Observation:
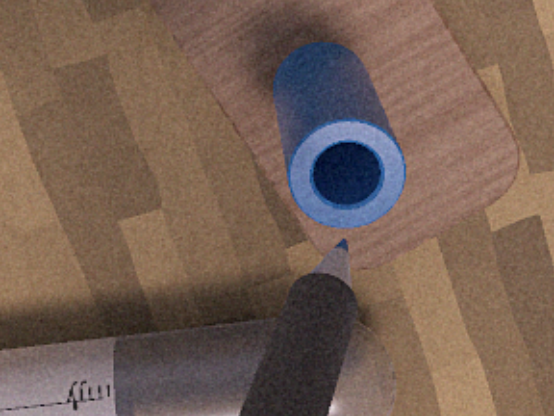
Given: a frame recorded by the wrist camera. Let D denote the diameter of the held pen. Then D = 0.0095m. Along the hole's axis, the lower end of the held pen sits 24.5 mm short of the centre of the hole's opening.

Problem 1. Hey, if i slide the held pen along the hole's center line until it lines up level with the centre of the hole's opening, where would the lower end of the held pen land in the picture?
(327, 176)
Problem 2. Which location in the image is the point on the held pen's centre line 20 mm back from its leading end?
(320, 311)
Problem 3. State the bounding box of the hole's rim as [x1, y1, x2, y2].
[313, 143, 380, 206]
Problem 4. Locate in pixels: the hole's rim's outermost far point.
(355, 205)
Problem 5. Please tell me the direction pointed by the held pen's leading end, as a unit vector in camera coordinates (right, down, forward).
[0.27, -0.30, 0.92]
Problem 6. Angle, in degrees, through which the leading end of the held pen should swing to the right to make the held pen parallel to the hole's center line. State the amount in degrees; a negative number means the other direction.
-15.3
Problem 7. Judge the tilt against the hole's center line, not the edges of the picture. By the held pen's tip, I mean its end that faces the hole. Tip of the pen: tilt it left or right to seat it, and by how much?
Left by 15.3°
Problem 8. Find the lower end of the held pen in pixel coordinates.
(344, 241)
